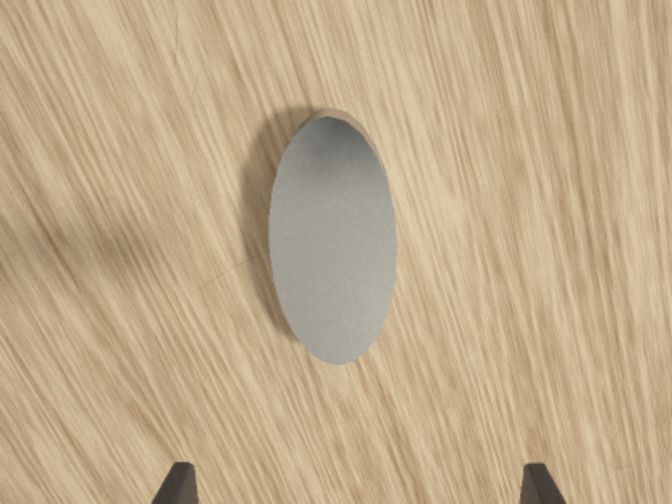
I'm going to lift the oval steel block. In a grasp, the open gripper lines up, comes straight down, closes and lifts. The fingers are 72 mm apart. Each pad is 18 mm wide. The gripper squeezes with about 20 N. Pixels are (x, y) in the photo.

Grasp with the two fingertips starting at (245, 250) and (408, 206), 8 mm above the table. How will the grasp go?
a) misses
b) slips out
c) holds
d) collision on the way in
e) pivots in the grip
c
